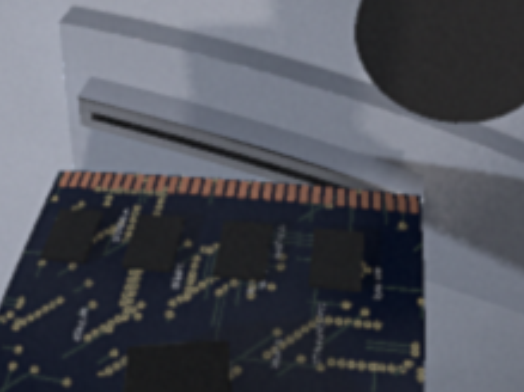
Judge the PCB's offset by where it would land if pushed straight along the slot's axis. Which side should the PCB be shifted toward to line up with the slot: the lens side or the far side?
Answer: the far side
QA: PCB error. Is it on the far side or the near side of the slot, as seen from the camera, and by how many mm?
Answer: Near side, 7.3 mm
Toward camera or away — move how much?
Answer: 7.3 mm away from the camera.
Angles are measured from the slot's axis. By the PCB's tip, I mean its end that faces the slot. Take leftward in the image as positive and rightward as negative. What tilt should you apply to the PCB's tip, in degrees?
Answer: -6°
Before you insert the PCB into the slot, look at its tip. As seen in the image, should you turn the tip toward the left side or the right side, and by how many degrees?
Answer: The right side, 6 degrees
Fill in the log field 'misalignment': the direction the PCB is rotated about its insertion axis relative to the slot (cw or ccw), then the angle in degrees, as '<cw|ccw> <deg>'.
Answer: ccw 13
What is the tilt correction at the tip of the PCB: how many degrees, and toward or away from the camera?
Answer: 2° toward the camera
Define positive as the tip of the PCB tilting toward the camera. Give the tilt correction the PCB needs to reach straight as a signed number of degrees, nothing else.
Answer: 2
